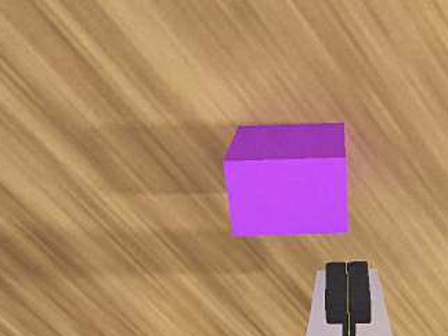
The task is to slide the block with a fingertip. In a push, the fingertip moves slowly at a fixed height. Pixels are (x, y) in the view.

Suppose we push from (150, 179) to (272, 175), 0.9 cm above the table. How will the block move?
It slides along with almost no turn.
